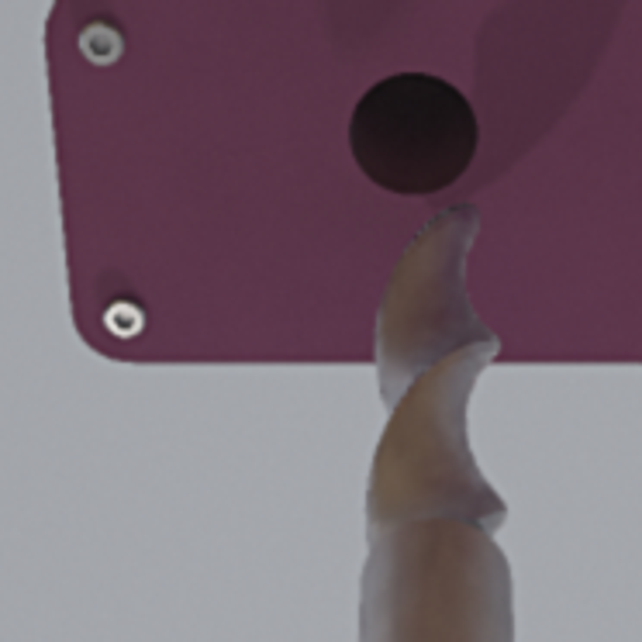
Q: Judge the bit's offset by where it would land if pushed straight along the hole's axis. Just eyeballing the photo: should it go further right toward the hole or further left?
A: It should go further left.

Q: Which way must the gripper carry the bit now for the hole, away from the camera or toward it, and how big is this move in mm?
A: Toward the camera, 8.1 mm.

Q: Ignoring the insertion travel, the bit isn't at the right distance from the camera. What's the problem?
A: It's too far from the camera.
